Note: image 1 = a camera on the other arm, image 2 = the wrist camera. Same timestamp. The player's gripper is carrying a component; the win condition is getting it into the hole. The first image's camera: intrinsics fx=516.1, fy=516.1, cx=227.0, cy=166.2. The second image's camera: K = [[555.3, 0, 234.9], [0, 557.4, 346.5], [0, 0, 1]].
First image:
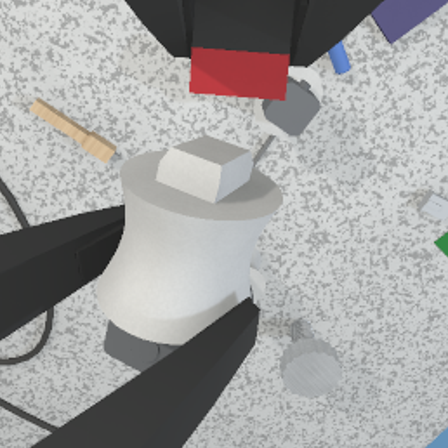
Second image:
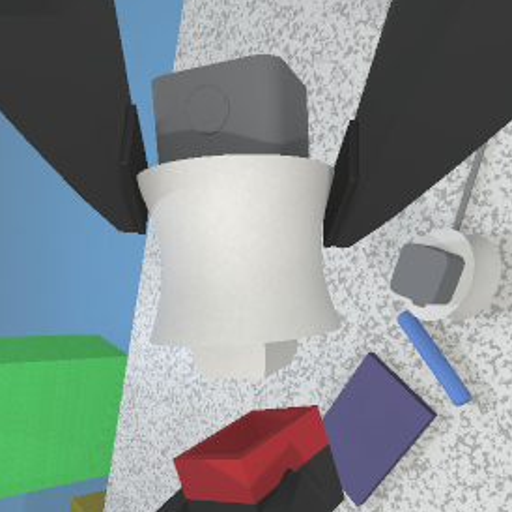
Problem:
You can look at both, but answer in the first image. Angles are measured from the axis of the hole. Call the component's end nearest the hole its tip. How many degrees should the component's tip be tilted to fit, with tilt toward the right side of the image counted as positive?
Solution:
-10°
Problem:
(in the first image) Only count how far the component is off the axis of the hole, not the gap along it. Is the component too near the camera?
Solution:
No
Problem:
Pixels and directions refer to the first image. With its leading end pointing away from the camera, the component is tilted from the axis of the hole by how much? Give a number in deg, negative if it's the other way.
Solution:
-9
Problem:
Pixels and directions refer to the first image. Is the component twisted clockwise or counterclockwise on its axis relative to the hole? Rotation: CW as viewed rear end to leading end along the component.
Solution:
counterclockwise
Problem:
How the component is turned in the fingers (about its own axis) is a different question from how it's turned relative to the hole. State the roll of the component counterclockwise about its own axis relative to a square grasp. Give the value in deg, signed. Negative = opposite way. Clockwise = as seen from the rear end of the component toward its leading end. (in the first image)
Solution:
-22
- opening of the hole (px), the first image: (237, 96)
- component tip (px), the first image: (213, 148)
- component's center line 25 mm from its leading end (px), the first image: (190, 237)
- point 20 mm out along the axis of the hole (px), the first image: (230, 177)
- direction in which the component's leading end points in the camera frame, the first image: [0.24, -0.92, -0.30]
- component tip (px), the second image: (250, 370)
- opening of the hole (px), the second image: (247, 431)
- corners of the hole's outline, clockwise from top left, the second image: (186, 454), (253, 413), (304, 409), (239, 454)
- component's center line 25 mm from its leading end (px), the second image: (242, 255)
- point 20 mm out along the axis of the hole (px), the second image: (220, 347)
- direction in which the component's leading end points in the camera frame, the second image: [0.07, 0.99, 0.12]
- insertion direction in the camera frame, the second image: [0.29, 0.95, 0.12]
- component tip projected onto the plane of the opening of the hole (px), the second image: (267, 427)
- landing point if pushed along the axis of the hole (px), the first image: (217, 94)
